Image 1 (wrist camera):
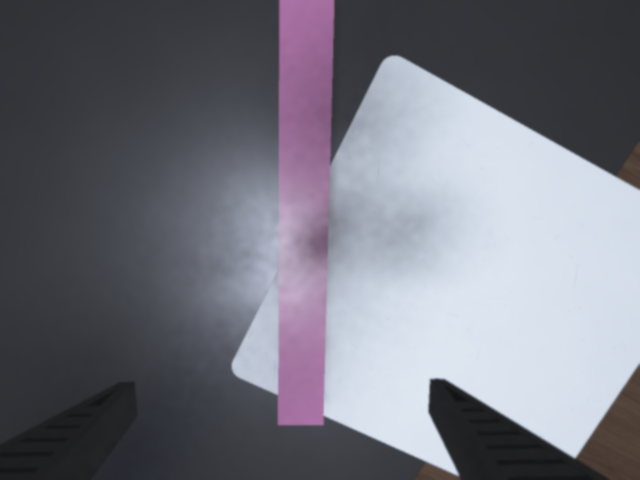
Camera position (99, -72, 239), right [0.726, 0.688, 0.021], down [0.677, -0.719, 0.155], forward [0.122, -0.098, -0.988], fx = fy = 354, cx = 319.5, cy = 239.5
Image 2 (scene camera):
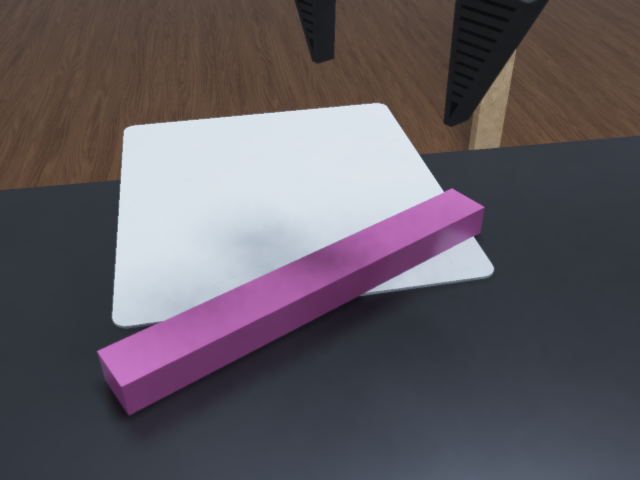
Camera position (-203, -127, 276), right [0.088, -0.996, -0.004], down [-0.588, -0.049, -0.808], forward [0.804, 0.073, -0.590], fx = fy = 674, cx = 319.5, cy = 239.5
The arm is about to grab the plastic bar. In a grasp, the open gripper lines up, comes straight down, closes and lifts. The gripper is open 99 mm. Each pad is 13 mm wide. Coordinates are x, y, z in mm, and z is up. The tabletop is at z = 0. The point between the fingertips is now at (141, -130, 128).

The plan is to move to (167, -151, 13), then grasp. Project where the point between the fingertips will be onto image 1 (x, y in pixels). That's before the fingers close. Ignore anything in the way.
(306, 341)

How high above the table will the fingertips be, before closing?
13 mm

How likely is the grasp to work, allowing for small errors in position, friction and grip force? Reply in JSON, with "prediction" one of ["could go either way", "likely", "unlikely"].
{"prediction": "likely"}

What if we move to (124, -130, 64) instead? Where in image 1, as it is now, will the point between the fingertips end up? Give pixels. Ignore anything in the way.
(270, 303)

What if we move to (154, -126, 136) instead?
(321, 430)

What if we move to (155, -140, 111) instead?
(296, 411)

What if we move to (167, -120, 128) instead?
(359, 426)

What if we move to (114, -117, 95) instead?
(264, 290)

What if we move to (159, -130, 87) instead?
(320, 369)

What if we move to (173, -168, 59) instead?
(290, 406)

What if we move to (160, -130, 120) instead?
(323, 415)
